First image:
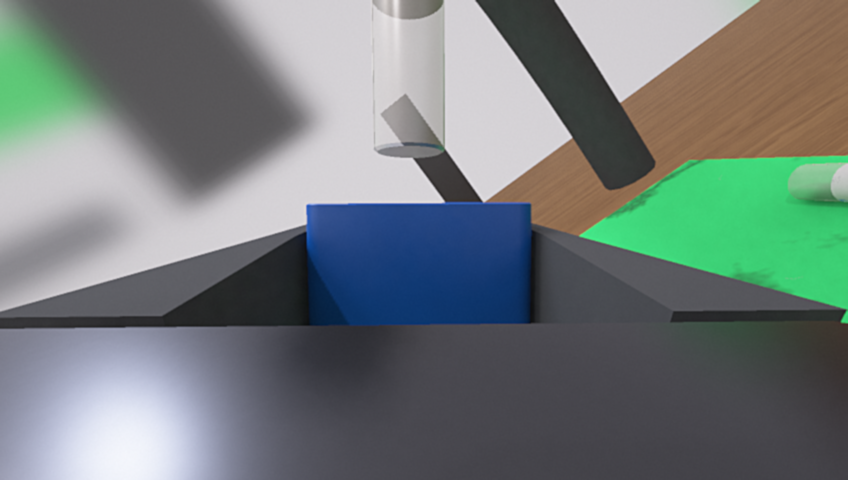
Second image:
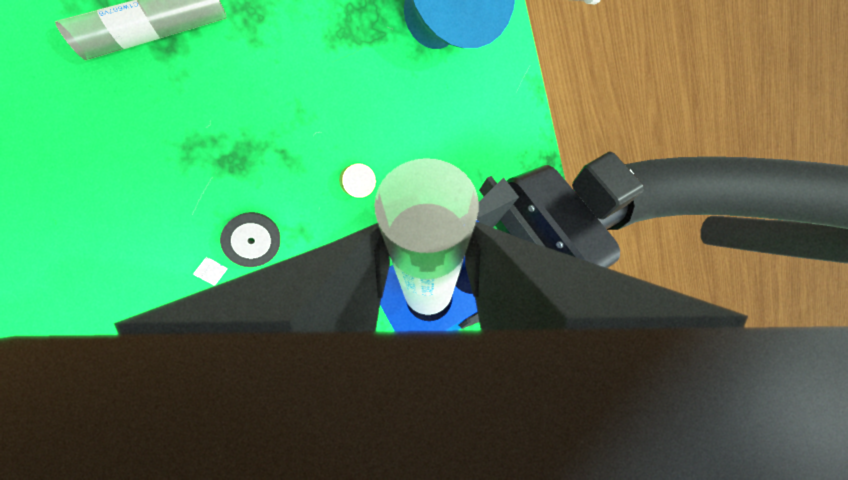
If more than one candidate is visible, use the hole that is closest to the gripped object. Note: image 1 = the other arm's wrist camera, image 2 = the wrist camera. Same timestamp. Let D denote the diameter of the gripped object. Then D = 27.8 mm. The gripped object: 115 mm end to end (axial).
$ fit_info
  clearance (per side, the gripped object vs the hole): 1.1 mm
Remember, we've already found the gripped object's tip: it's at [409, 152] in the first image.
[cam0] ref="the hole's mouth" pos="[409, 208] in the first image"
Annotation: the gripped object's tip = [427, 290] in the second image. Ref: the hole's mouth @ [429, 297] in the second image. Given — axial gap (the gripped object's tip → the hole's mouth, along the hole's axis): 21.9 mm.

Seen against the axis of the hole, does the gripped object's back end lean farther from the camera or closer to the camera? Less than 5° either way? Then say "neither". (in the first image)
neither

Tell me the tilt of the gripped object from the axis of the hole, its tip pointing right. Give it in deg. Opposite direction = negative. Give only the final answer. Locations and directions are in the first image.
0
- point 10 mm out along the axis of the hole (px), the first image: [408, 183]
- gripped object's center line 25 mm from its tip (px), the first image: [408, 86]
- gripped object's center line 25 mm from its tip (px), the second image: [427, 280]
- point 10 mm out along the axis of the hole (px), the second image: [429, 294]
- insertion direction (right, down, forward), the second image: [0.01, 0.34, 0.94]
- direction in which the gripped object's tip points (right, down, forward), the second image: [0.01, 0.34, 0.94]
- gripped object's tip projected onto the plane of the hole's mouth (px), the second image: [428, 297]
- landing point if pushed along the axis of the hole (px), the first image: [409, 208]
